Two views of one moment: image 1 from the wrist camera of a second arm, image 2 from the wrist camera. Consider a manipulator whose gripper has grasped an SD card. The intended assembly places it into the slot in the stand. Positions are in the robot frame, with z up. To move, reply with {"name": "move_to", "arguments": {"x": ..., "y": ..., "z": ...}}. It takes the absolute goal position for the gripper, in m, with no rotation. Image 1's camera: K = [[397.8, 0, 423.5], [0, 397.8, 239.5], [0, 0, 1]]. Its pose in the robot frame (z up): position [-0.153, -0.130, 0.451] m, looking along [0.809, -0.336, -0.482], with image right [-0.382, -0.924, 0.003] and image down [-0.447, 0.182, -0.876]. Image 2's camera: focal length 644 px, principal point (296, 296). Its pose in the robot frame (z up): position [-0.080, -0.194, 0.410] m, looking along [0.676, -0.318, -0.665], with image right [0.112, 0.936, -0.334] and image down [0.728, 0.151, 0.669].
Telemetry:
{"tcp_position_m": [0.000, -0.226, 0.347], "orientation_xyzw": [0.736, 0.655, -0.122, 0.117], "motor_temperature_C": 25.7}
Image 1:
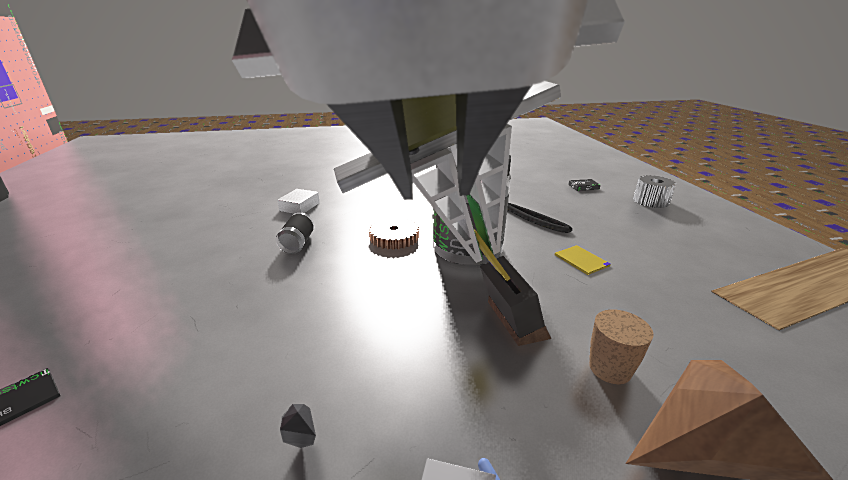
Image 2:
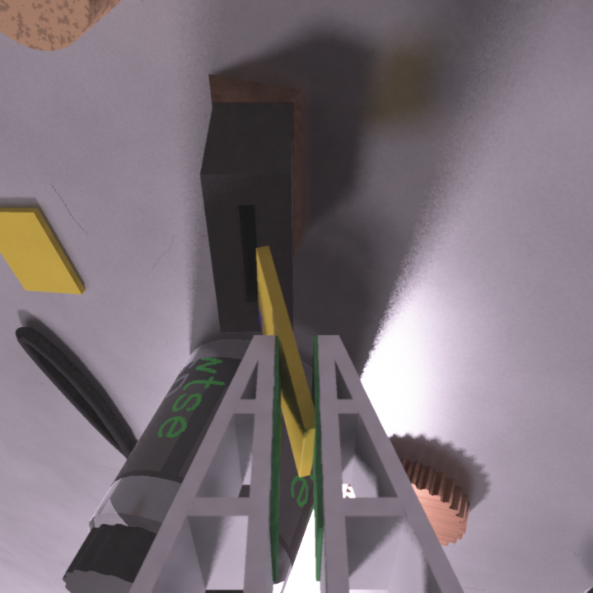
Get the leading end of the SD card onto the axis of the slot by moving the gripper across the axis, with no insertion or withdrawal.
{"name": "move_to", "arguments": {"x": 0.002, "y": -0.229, "z": 0.348}}
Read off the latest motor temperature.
25.7 C
